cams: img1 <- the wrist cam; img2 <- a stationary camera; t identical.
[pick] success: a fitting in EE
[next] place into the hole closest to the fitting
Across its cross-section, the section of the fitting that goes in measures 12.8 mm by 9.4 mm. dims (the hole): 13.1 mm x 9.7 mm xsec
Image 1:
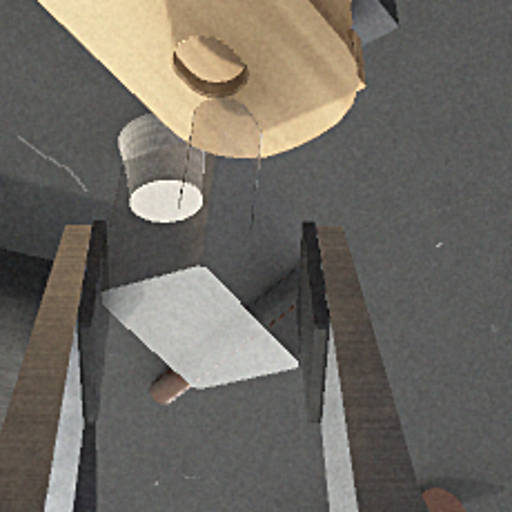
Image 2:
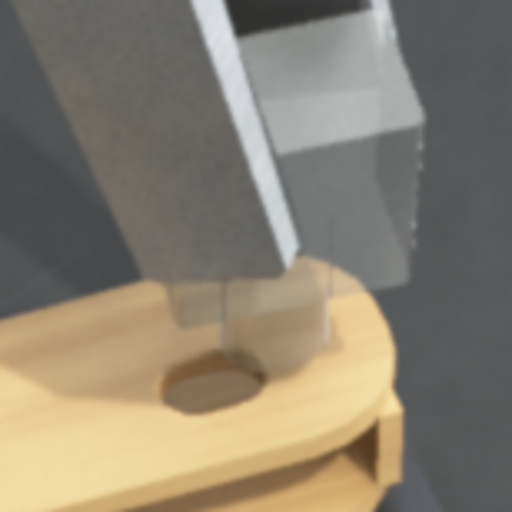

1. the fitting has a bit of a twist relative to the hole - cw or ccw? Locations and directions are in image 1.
cw
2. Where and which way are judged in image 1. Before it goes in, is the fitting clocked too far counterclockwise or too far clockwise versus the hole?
clockwise
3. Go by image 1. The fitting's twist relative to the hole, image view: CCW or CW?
CW
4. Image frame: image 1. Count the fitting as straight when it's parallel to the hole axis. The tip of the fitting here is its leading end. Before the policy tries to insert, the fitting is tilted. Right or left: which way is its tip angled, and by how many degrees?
Right, 5 degrees
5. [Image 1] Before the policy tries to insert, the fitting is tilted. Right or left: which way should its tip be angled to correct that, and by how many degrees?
Left, 5 degrees
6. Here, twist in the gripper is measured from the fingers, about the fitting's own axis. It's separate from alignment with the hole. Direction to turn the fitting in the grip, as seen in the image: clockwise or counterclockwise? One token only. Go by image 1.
clockwise
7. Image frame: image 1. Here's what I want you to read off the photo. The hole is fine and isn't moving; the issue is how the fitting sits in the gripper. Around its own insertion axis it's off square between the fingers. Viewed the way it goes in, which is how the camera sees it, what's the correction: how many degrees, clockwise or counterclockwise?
32 degrees clockwise
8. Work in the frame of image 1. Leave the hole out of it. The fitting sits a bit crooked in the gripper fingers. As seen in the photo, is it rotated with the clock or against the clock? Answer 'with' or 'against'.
against
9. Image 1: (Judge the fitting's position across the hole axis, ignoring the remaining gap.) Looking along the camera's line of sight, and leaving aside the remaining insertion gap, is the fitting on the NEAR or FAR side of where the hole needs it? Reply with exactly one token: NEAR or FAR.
FAR
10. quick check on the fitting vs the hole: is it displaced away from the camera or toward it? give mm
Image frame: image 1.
away from the camera, 7 mm
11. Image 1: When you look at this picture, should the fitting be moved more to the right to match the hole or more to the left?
left
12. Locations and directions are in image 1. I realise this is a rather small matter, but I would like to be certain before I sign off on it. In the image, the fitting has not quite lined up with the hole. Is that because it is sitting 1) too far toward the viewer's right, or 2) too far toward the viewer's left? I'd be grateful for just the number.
1
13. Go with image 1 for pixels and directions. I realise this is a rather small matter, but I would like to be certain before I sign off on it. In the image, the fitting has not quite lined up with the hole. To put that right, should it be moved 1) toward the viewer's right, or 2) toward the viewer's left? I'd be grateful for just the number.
2
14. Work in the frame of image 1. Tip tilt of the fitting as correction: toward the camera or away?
As correction, the tip should be tilted 3° away from the camera.
